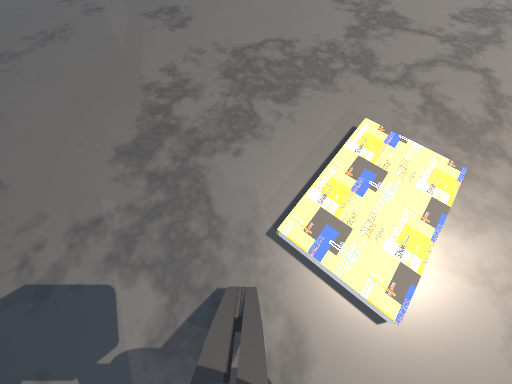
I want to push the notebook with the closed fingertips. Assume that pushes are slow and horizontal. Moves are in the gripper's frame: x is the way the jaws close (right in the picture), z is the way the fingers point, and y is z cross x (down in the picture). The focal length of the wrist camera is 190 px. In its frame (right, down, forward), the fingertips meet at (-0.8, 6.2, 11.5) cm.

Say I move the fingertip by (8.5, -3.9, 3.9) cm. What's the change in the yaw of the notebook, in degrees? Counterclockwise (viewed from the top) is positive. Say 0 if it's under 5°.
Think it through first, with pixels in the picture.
The push goes from (242, 293) to (363, 209).
In the picture, it goes mostly right.
The center of mass is at (374, 199).
The push's line passes through the center of mass.
Pushing right, through the center of mass, slides it with almost no turn.
Answer: 0

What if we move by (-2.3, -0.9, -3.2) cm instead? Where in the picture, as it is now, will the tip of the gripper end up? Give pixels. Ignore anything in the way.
(182, 338)

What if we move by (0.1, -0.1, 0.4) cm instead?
(244, 287)
